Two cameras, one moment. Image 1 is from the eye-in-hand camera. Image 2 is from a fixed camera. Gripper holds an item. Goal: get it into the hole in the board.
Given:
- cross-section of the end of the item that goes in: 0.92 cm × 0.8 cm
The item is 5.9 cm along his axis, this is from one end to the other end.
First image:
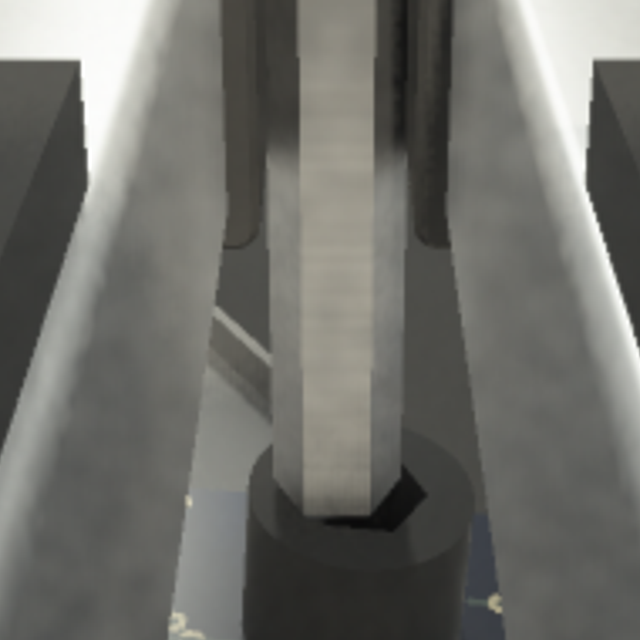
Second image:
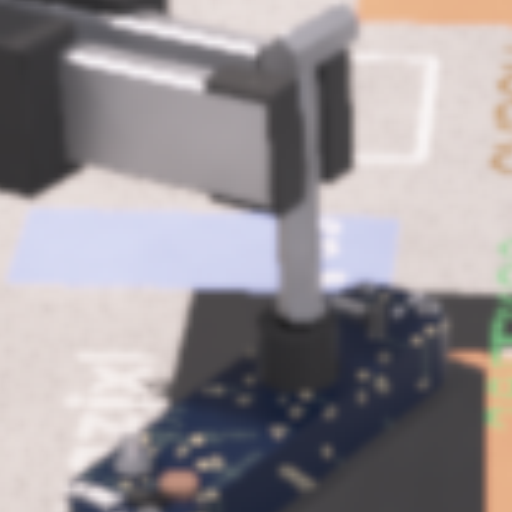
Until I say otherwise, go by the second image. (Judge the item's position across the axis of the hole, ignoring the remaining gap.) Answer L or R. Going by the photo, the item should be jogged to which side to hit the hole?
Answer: L
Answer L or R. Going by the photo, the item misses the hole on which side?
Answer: R
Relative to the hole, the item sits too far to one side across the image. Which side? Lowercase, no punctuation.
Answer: right
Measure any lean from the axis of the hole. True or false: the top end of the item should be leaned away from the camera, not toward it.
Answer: False
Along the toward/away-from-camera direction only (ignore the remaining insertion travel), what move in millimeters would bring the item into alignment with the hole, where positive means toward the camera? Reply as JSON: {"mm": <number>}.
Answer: {"mm": 1.5}
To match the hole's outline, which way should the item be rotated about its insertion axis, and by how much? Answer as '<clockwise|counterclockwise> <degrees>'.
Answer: clockwise 4
